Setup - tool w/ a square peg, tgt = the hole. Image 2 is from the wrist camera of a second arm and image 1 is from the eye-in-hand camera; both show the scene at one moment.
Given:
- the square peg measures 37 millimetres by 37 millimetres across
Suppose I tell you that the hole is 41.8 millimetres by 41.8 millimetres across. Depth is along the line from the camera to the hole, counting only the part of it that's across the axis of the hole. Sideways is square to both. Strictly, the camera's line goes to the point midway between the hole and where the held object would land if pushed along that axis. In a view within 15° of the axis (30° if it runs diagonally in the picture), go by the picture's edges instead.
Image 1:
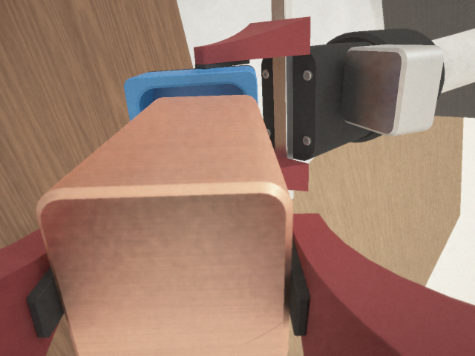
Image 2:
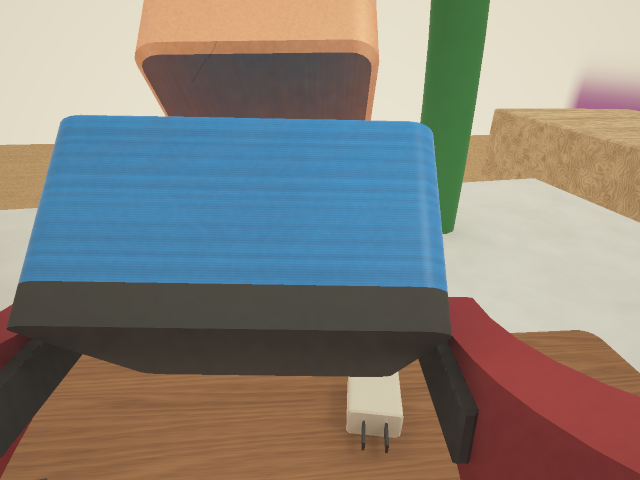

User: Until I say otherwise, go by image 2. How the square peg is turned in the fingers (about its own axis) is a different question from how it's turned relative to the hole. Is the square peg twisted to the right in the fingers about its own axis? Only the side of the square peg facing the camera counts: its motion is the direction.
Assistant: Yes

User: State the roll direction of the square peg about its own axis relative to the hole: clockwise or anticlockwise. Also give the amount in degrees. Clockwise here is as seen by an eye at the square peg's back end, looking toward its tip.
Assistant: Clockwise, 2°

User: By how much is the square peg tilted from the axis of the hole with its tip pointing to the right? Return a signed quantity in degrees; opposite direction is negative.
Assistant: 1

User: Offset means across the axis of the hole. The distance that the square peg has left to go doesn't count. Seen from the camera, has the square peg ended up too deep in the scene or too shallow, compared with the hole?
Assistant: Too shallow

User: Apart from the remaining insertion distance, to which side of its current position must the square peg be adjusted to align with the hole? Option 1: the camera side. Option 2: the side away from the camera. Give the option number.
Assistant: 2

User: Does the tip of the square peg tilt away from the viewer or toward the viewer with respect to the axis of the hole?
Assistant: Away

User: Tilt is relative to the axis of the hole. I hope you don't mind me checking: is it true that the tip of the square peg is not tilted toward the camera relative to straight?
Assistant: Yes
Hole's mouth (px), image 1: [196, 140]
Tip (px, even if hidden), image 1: [207, 147]
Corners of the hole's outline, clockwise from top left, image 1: [135, 89], [245, 82], [251, 185], [152, 190]
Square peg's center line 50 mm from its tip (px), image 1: [192, 212]
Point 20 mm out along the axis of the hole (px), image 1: [187, 155]
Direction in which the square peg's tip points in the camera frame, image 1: [-0.01, -0.38, 0.92]
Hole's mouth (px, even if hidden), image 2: [263, 202]
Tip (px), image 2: [268, 122]
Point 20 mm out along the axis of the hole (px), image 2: [269, 111]
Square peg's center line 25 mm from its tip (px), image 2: [273, 12]
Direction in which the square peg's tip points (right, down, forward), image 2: [0.00, 0.94, -0.33]
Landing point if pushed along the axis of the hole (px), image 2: [264, 186]
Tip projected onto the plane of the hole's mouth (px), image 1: [211, 137]
